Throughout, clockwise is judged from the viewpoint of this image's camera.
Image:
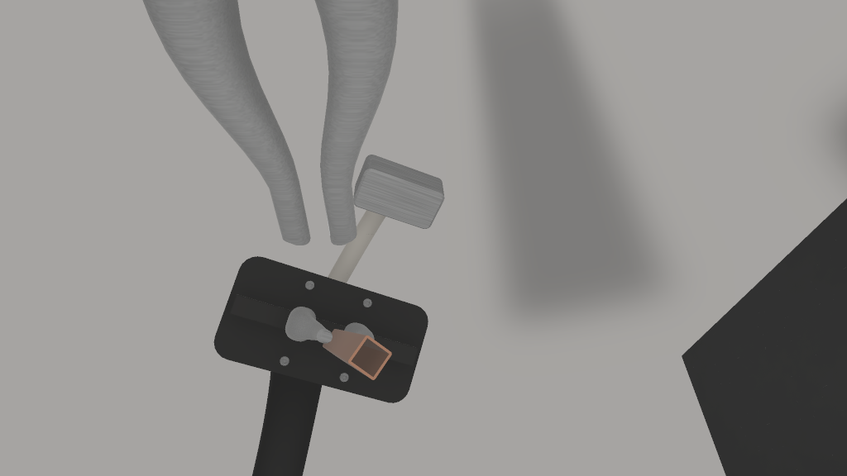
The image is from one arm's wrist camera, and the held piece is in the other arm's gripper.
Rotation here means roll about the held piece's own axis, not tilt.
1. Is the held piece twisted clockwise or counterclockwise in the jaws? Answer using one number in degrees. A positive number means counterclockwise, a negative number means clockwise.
-19

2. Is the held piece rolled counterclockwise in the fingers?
no
